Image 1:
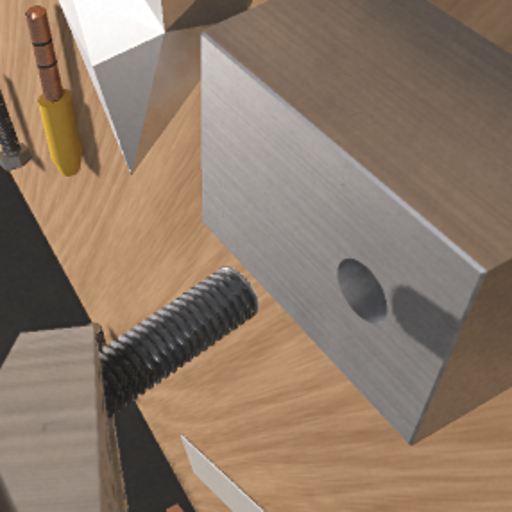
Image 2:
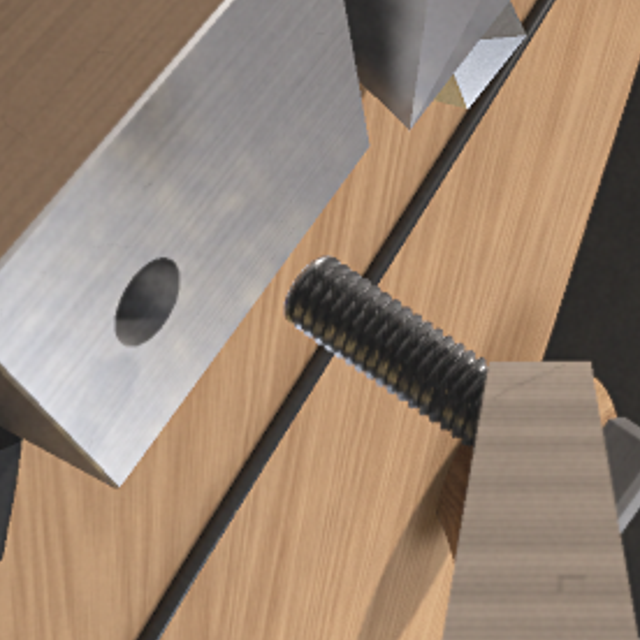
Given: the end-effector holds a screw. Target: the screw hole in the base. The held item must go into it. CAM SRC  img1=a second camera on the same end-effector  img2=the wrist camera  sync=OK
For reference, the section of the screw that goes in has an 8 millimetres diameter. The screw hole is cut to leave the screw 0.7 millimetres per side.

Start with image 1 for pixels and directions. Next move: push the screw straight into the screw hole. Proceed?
No. Tilt the screw's rear end 7° up in the image and 5° away from the camera, pivoting on its tip. Move the screw 0.8 cm down in the image and 0.4 cm towards the camera. Then guide it straight in.
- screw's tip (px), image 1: (239, 290)
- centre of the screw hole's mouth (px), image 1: (361, 291)
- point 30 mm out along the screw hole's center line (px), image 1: (162, 398)
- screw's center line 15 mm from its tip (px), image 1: (151, 351)
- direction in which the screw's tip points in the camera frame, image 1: [0.80, -0.53, 0.27]
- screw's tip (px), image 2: (309, 288)
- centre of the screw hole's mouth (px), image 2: (148, 302)
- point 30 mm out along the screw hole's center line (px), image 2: (417, 438)
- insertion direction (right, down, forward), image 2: [-0.89, -0.44, 0.16]
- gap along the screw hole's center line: 1.3 cm
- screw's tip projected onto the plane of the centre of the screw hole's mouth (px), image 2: (200, 235)
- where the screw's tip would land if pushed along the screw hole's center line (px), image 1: (318, 249)

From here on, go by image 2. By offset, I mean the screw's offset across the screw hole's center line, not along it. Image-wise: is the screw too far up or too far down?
Too far up

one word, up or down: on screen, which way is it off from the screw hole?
up

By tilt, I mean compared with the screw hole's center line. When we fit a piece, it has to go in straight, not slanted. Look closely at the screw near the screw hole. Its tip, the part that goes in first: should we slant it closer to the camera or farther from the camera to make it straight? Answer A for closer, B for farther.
A

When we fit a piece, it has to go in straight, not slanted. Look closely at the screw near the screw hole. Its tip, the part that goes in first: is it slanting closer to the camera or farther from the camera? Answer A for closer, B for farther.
B
